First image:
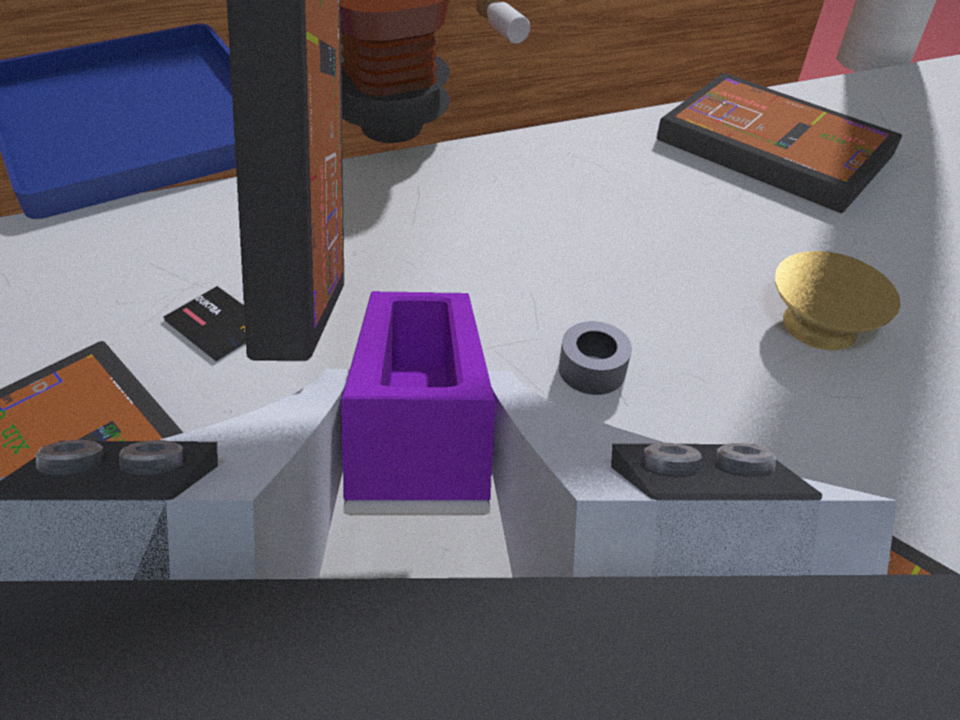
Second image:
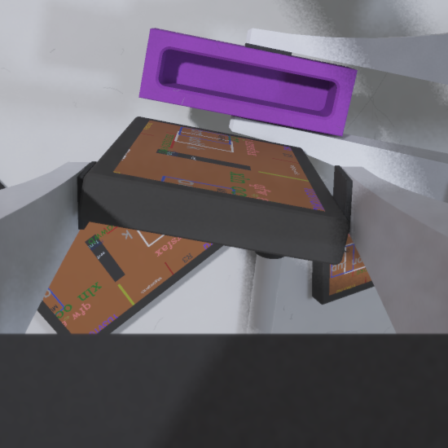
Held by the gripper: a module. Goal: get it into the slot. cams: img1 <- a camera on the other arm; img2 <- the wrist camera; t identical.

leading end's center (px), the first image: [303, 316]
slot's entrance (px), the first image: [419, 332]
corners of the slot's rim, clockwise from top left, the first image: [392, 296], [447, 297], [458, 385], [379, 384]
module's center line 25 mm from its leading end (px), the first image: [300, 207]
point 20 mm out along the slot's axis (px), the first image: [420, 244]
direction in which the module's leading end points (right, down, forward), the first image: [-0.03, 0.95, 0.30]
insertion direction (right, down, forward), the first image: [-0.03, 0.95, 0.30]
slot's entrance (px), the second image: [248, 83]
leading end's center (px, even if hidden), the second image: [217, 147]
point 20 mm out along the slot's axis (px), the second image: [251, 89]
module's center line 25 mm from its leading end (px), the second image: [217, 160]
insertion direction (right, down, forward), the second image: [-0.06, -0.20, 0.98]
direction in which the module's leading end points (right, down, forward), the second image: [-0.06, -0.20, 0.98]
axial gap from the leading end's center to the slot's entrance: 0.14 cm
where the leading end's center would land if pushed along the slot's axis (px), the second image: [217, 146]
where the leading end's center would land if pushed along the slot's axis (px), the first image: [304, 322]
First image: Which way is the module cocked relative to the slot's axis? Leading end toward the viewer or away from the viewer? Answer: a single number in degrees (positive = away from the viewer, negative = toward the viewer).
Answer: 0.0
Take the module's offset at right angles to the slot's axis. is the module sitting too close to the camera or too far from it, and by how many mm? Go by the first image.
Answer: too far from the camera, 9.3 mm
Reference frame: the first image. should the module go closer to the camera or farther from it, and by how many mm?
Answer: closer to the camera, 9.3 mm
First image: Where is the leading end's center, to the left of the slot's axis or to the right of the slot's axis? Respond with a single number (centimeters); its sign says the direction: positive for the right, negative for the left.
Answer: -2.61
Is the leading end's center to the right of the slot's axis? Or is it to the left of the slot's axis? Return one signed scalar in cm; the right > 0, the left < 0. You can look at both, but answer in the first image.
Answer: -2.61
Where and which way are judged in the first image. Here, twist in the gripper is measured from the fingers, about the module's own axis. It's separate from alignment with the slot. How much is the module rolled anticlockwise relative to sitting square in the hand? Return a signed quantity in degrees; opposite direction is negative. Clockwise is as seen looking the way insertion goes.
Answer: -9.9
